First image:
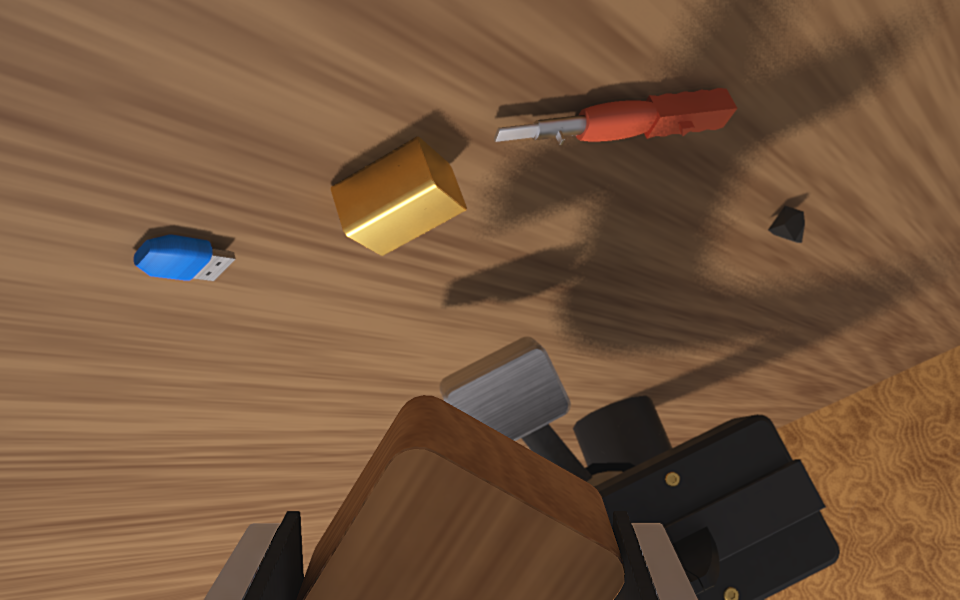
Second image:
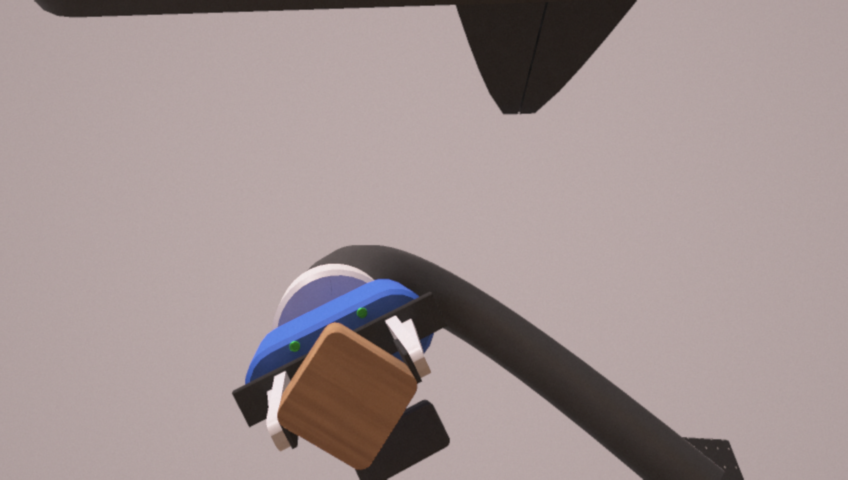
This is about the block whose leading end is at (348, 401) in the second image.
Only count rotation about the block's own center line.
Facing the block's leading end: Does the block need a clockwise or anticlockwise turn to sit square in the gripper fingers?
Clockwise
